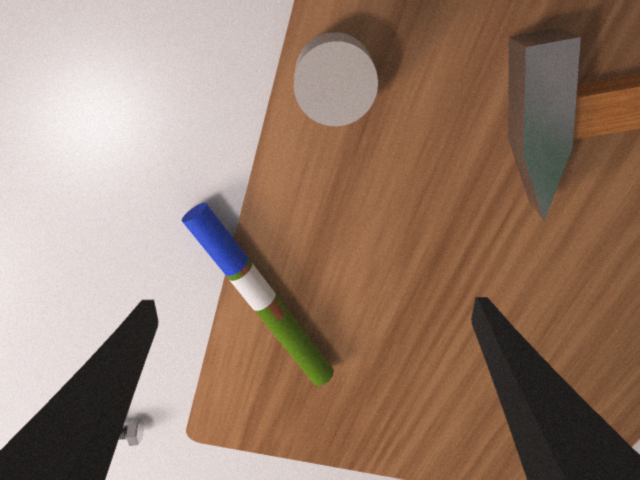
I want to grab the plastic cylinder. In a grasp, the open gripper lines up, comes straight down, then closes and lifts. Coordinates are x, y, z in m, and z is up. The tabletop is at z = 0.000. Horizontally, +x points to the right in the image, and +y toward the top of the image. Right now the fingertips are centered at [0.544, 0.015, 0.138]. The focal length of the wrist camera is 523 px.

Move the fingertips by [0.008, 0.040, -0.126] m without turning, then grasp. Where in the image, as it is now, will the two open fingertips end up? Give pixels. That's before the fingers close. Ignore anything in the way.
[232, 58] and [432, 58]

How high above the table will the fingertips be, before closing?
0.013 m

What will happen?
It's held firmly, and lifts cleanly.

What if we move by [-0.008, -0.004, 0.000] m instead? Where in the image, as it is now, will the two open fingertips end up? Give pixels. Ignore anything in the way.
[132, 321] and [444, 319]

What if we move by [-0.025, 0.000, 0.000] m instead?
[68, 311] and [386, 308]

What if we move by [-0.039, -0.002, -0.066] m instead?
[100, 207] and [329, 206]
